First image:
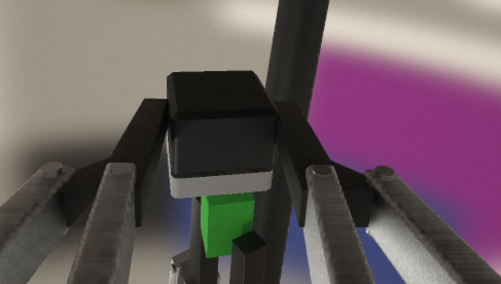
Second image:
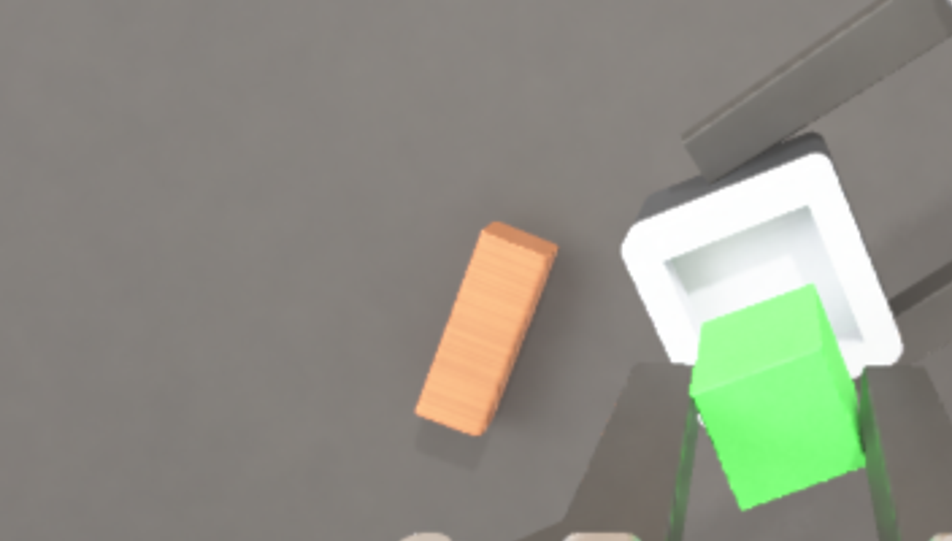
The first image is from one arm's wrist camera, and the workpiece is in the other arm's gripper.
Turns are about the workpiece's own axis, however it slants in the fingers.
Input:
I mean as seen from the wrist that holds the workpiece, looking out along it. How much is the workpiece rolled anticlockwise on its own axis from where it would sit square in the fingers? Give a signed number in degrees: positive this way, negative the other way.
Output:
22

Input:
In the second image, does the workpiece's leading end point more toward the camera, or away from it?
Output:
away

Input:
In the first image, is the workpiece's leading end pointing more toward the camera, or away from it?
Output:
toward

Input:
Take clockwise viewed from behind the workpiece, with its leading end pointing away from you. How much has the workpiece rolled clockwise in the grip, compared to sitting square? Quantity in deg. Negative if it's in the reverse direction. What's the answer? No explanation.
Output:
-22
